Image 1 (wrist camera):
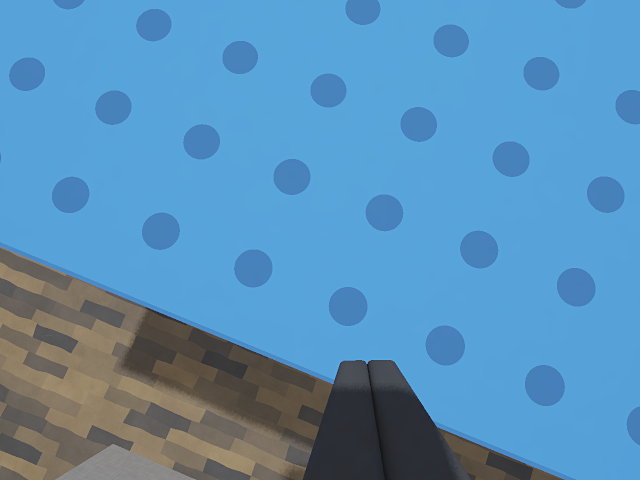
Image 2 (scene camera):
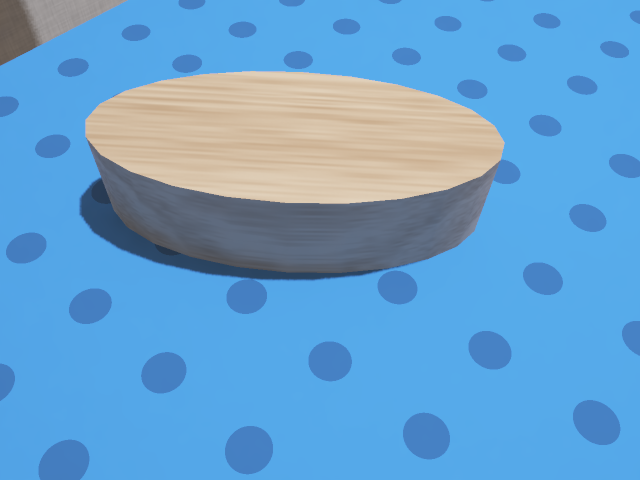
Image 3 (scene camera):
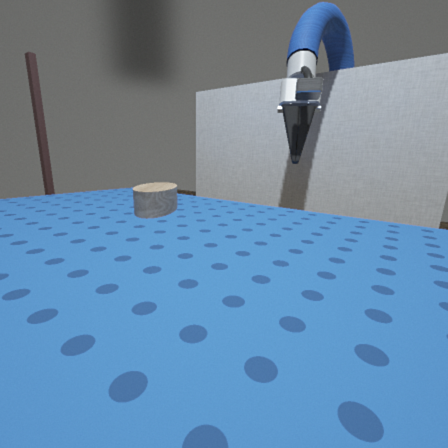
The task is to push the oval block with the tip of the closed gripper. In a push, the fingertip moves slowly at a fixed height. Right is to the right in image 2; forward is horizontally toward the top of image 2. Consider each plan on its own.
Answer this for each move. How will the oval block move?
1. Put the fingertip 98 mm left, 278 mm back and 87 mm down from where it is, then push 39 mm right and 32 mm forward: It slides, and turns clockwise by about 15° (seen from above).
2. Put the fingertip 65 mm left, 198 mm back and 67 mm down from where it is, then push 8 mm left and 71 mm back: It slides, and turns counterclockwise by about 15° (seen from above).
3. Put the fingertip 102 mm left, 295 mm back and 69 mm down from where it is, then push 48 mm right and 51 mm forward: It slides, and turns clockwise by about 20° (seen from above).
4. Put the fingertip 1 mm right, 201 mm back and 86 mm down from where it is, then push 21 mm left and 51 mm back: It slides, and turns counterclockwise by about 20° (seen from above).
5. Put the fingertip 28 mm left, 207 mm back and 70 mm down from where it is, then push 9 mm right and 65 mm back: It slides, and turns counterclockwise by about 25° (seen from above).
